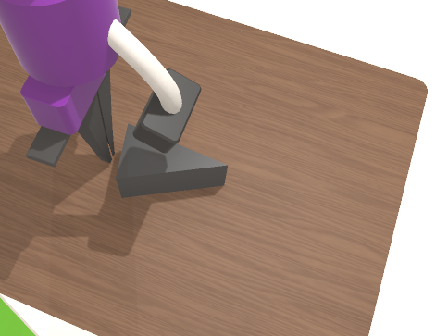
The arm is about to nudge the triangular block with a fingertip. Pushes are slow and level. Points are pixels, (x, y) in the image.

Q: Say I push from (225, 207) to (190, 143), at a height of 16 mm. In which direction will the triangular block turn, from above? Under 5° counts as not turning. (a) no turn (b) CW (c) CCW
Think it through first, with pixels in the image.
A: In the image, it goes mostly up.
The center of mass is at (158, 166).
The push's line passes right of the center of mass.
Pushing up, right of the center of mass, turns it counterclockwise.
Answer: c
